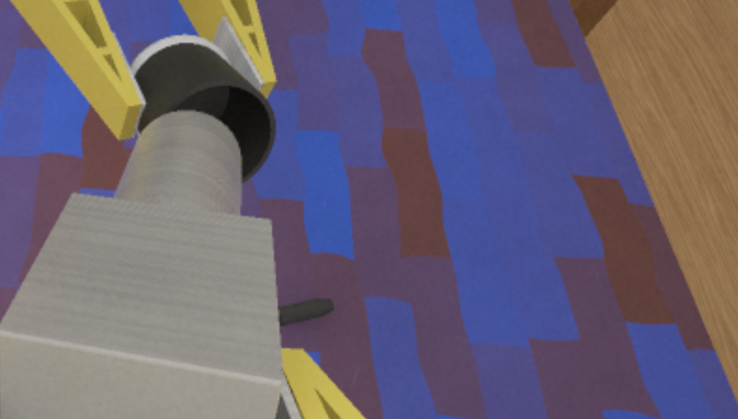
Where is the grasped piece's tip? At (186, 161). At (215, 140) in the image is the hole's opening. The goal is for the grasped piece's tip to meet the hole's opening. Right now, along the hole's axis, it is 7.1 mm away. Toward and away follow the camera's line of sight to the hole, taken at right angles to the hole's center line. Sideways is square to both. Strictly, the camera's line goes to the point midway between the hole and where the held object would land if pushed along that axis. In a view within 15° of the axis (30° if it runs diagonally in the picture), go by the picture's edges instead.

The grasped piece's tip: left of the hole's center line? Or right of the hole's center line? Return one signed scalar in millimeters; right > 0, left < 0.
-9.8
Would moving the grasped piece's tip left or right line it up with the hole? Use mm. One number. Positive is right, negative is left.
9.8
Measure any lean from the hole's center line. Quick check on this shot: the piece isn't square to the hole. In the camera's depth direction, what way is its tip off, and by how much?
Away from the camera, 16°
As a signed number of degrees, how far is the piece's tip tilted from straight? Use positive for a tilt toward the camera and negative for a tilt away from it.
-16°
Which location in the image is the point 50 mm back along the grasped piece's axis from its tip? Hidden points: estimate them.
(167, 251)
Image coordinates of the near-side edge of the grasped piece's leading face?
(158, 117)
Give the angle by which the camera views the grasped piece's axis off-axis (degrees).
22 deg
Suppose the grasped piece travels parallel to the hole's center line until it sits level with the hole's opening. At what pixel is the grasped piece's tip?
(178, 150)
